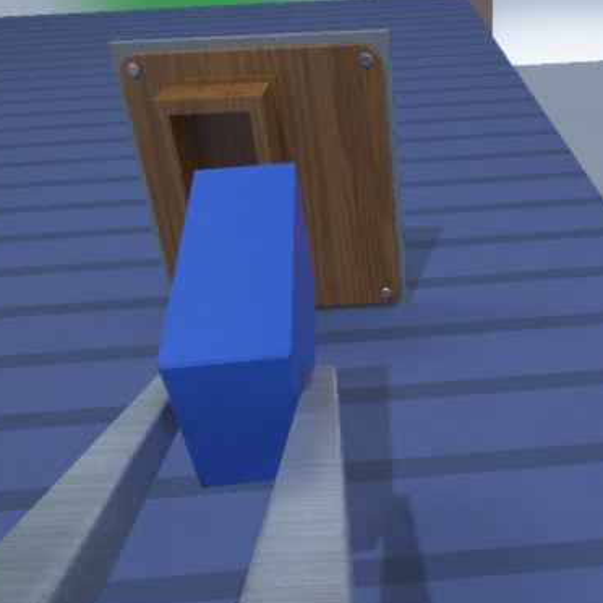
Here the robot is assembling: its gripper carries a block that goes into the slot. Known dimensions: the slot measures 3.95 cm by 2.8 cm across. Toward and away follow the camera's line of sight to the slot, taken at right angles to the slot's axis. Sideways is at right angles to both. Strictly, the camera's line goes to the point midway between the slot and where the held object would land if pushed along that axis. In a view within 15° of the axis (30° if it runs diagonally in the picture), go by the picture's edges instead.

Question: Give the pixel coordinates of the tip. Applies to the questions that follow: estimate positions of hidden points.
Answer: (258, 226)
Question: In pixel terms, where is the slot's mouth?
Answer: (219, 168)
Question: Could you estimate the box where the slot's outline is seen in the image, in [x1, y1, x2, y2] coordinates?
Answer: [168, 111, 267, 222]
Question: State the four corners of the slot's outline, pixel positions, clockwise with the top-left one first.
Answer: (168, 114), (249, 111), (267, 219), (192, 222)
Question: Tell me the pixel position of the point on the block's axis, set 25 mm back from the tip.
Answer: (254, 283)
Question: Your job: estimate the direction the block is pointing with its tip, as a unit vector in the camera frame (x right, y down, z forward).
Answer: [-0.12, -0.69, 0.72]
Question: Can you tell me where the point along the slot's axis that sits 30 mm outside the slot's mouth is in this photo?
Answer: (200, 198)
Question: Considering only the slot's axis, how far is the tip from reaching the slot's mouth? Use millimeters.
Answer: 84.0 mm
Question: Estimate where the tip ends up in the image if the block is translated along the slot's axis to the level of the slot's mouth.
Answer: (299, 134)
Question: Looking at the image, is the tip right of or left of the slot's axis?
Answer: right
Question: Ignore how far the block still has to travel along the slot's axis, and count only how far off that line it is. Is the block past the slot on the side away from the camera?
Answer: No
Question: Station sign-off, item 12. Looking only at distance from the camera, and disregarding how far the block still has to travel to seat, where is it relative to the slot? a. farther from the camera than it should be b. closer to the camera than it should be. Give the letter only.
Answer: b
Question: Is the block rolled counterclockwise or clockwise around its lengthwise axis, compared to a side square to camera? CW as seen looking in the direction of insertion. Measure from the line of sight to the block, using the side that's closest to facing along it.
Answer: counterclockwise
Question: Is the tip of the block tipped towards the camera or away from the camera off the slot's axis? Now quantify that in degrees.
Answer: 6° towards
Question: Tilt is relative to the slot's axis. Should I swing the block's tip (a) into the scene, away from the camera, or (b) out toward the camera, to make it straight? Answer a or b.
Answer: a
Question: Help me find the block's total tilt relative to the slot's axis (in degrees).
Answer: 12
